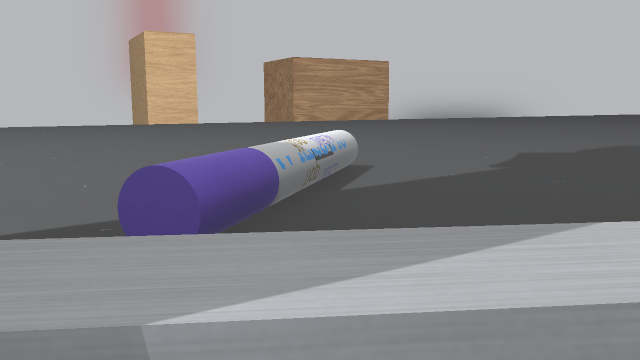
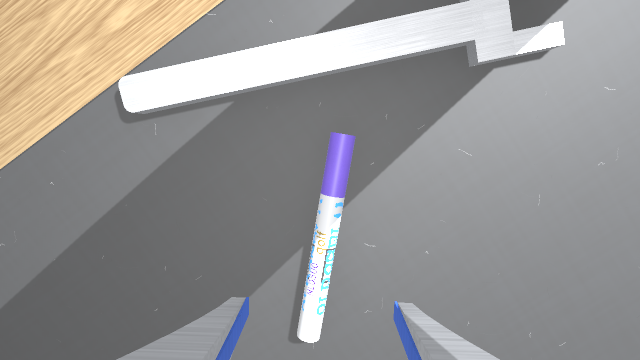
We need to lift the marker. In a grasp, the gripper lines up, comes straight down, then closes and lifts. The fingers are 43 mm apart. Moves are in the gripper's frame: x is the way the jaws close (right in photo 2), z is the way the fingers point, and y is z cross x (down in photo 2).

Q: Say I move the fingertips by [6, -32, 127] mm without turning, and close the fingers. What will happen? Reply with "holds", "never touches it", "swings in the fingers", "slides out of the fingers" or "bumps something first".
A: holds
